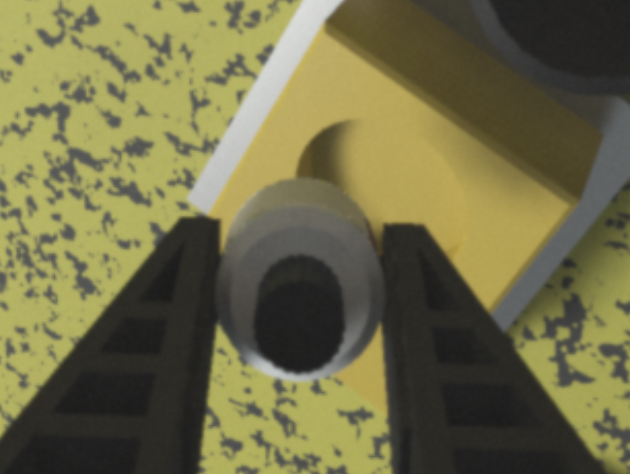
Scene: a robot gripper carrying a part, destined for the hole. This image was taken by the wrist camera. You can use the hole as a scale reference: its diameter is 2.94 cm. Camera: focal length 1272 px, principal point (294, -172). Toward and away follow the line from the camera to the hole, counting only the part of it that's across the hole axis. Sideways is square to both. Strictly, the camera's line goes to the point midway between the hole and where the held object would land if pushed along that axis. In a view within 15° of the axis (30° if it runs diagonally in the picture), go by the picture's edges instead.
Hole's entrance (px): (379, 201)
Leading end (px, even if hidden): (301, 251)
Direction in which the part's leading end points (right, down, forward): [0.01, 0.08, 1.00]
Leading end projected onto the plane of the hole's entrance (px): (359, 165)
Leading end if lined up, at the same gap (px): (322, 291)
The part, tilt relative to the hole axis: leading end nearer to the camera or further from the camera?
Further
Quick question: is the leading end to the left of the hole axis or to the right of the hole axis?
Left
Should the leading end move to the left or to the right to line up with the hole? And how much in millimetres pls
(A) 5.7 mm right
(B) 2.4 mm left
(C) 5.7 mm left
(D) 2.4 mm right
A
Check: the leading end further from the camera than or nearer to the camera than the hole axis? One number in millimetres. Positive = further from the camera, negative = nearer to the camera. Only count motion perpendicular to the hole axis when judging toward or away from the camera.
-3.6
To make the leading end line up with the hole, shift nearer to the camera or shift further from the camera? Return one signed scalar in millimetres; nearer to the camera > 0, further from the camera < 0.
-3.6
